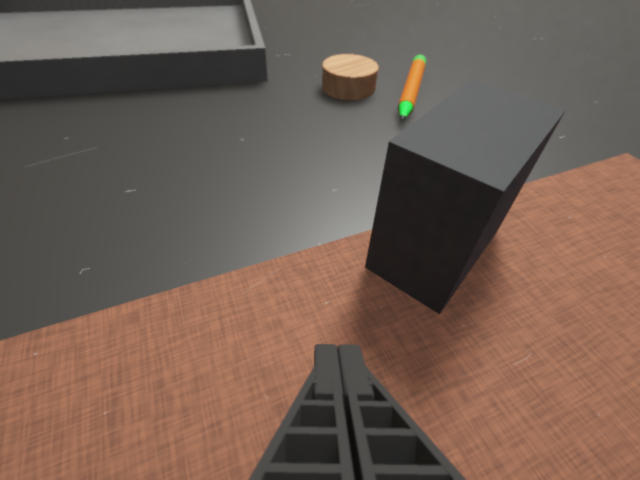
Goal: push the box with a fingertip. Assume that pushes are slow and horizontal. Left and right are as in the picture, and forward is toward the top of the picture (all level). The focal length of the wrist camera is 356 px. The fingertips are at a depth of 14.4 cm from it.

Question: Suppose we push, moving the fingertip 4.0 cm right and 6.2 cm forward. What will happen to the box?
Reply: It slides, and turns clockwise by about 5° (seen from above).
